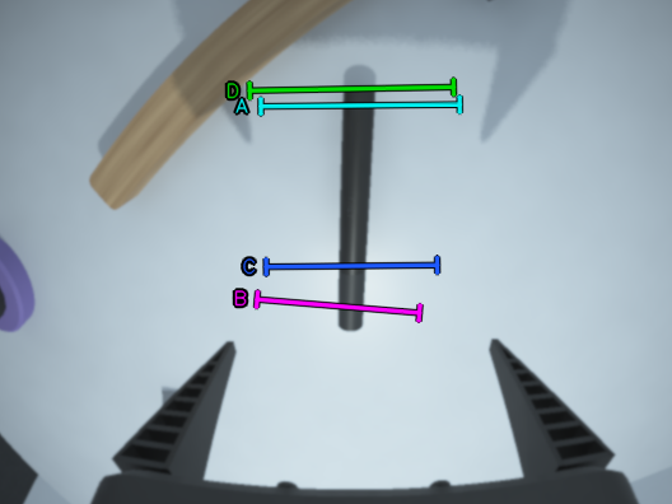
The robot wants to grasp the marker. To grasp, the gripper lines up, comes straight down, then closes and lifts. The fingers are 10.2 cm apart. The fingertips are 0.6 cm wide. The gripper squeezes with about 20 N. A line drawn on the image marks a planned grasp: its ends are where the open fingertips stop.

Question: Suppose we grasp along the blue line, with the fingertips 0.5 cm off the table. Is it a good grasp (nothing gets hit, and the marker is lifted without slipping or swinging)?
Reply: Yes
